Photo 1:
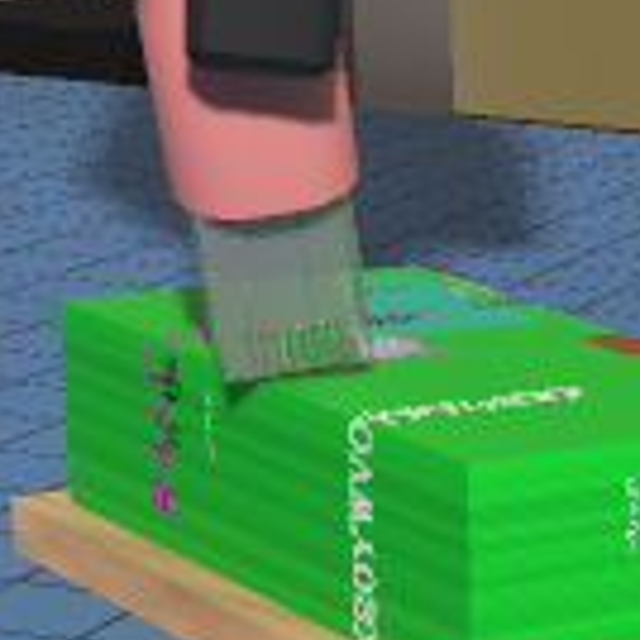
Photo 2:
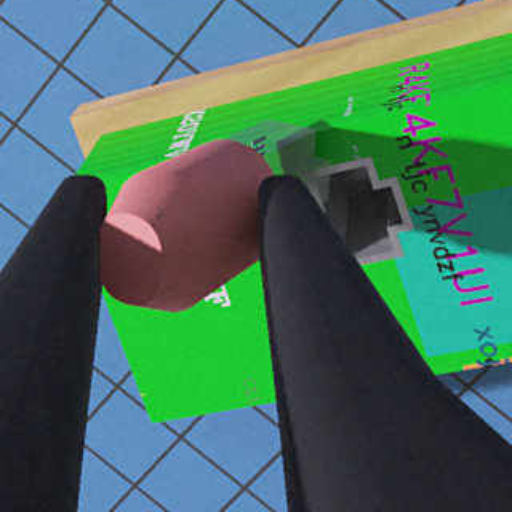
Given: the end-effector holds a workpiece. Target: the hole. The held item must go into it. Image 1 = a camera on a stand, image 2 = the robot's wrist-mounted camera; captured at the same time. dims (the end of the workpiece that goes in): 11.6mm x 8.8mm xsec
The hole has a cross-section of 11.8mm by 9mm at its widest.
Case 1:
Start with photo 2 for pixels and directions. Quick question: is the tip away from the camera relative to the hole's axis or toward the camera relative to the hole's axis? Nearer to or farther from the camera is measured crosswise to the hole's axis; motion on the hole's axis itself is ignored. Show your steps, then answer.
Photo 2: tip at x=288, y=169, hole at x=353, y=214
Photo 1: tip at x=292, y=350, hole at x=352, y=350
Let g be the gap along the axis, d the offset away from photo 2's camera, and s the offset to the right in photo 2
s ≈ -8.8 mm
In photo 2 it looks -4.0 mm out along the axis: 0.47 g + 0.88 d + 0.06 s = -4.0
In photo 1 it looks 0.0 mm out along the axis: 0.98 g + 0.01 d + 0.22 s = 0.0
Solving: g = 2.0 mm, d = -5.0 mm
Answer: toward
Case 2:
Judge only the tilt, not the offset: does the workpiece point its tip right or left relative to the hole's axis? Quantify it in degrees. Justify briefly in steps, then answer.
Tip at x=288, y=169
30 mm back along its center line: x=162, y=240
If it were straight, that would be at x=254, y=306
The difference has a component of 102.9 px left
At about 10.11 px/mm, that's 102.9 / 10.11 = 10.2 mm
Its back end leans asin(10.2 / 30) = 20° that way, so its tip points right
Answer: right, 20°
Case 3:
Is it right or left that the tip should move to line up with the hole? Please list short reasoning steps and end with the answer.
Tip at x=288, y=169, hole at x=353, y=214
Gap along the axis ≈ 2.0 mm
Pushed straight in, it lands at x=290, y=162
Its miss has a component of 71.3 px left
Scale that way ≈ 8.1 px/mm
Offset = 71.3 / 8.1 = 8.8 mm
Answer: right
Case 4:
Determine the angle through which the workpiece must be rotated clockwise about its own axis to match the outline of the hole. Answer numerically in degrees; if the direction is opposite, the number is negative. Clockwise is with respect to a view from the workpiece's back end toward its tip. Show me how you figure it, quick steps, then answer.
Across its tip, its midline runs from x=285, y=215 to x=292, y=123
Matched to the hole, that would run from x=300, y=216 to x=277, y=123
So it's rolled about 20° clockwise
Answer: -20
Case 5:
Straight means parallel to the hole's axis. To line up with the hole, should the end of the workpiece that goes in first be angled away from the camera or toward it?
toward
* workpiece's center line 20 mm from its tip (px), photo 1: x=255, y=124
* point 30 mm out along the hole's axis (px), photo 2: x=336, y=360
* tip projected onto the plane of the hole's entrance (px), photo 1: x=293, y=375
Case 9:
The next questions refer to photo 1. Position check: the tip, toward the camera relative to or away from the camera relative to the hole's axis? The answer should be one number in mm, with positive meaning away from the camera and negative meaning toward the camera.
-9.0
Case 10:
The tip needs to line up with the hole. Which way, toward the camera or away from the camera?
away
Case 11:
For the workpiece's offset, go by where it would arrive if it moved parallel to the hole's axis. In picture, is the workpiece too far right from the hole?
No
